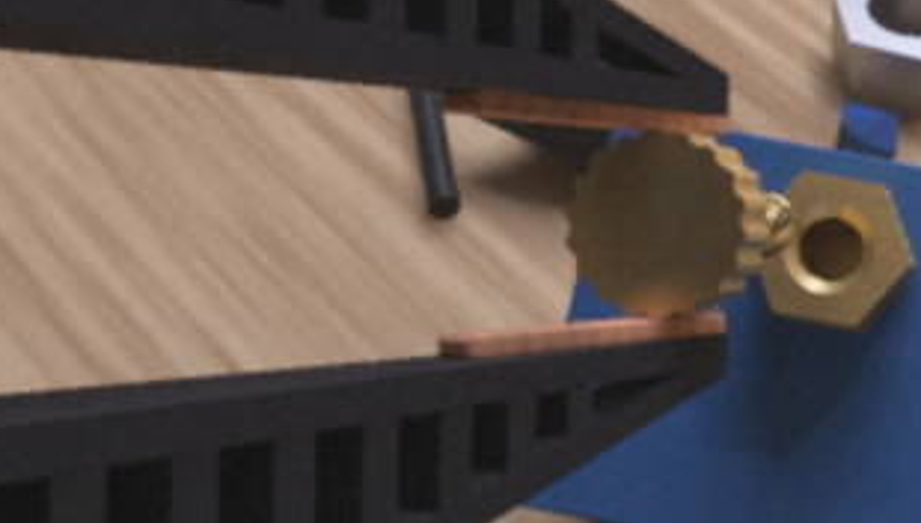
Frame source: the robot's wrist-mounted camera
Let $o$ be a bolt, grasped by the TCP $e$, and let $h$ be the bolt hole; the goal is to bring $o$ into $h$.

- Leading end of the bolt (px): [765, 224]
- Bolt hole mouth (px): [829, 247]
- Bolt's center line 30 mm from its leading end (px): [663, 224]
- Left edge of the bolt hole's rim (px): [795, 247]
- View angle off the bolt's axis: 20°
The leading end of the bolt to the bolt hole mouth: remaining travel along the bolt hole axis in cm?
Hard to tell from nearly end-on: probably 0.3 to 2.4 cm. A side view would settle it.
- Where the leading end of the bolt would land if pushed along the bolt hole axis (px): [791, 247]
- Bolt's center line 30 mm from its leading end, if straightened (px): [716, 182]
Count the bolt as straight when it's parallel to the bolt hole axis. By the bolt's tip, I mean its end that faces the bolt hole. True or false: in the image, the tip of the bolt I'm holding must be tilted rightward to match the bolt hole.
False
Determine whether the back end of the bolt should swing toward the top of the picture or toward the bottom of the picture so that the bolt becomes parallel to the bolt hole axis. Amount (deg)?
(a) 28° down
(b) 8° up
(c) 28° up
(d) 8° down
b
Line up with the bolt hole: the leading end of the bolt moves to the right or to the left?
Right
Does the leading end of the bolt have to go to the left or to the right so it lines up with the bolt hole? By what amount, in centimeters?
Right, 0.5 cm
